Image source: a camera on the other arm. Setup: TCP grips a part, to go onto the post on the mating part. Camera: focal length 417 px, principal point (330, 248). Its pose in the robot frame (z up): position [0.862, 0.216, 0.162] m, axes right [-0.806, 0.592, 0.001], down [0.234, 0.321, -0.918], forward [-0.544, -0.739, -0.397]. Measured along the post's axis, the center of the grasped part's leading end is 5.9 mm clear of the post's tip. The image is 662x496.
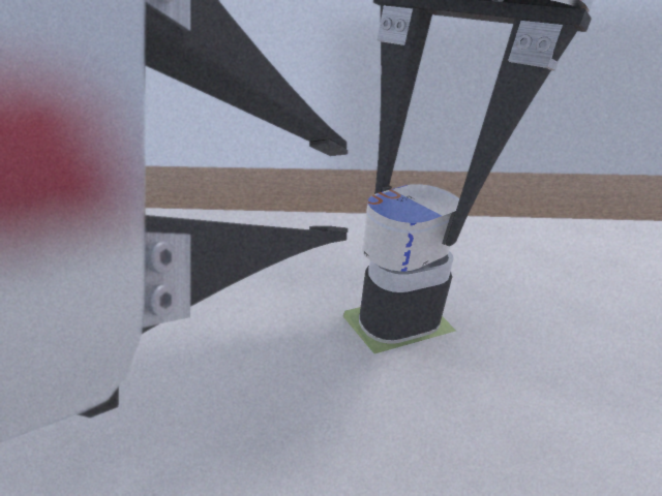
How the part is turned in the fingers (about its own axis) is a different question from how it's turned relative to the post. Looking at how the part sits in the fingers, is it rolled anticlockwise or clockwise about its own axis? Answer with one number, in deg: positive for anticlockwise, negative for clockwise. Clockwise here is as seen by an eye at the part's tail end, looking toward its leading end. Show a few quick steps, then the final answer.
Across its leading end, its midline runs from (384, 233) to (431, 262)
Square in the fingers, that would run from (379, 235) to (435, 260)
So it's rolled about 14° clockwise
Final answer: -14

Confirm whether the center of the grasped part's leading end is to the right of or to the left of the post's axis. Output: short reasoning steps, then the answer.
Leading end at (406, 247), post at (412, 255)
Gap along the axis ≈ 5.9 mm
Pushed straight on, it lands at (404, 255)
Its miss has a component of 7.4 px to the left
Scale that way ≈ 1.65 px/mm
Offset = 7.4 / 1.65 = 4.5 mm
Final answer: left

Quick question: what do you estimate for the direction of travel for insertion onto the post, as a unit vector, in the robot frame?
[-0.03, -0.15, -0.99]

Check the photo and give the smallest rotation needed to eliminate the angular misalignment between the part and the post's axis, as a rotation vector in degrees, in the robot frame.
[1, 0, 0]

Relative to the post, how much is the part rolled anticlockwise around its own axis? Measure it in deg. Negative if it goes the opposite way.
15

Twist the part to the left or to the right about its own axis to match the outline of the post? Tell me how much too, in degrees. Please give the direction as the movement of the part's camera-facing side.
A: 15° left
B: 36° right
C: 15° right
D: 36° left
A

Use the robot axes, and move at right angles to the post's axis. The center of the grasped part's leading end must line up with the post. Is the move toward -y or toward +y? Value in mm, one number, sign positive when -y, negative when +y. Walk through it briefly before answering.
Move to the right ≈ 4.5 mm, along [-0.64, 0.77, -0.09]
Move further from the camera ≈ 1.6 mm, along [-0.77, -0.62, 0.12]
y: 4.5 × 0.77 + 1.6 × -0.62 = 2.5 mm
Final answer: -2.5

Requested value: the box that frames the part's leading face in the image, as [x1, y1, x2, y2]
[361, 227, 449, 271]

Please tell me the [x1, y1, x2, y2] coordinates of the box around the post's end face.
[370, 239, 453, 274]

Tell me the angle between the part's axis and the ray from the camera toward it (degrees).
60°

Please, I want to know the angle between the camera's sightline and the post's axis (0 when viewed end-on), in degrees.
59°

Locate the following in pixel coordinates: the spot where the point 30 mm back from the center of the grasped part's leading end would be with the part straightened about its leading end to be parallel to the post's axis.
(414, 202)
